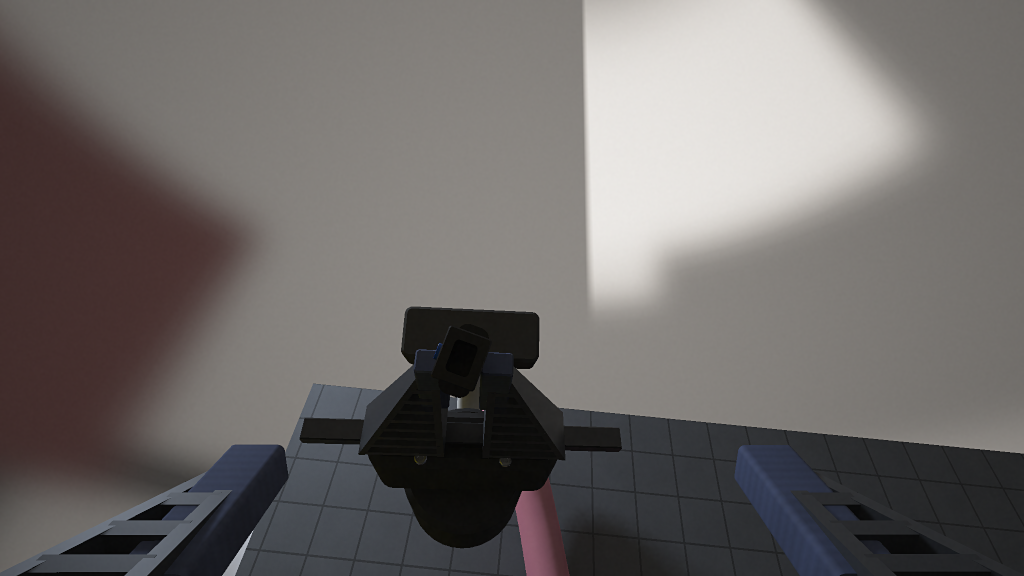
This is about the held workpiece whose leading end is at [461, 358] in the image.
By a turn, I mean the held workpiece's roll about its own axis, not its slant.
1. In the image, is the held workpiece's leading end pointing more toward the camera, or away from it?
toward
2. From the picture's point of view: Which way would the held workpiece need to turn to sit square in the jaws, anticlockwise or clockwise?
anticlockwise
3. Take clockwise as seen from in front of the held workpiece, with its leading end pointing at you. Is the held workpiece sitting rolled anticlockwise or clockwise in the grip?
clockwise
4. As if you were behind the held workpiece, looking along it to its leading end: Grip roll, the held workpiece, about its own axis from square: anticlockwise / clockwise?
anticlockwise
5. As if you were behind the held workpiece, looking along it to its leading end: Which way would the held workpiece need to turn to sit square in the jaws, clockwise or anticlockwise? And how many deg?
18° clockwise
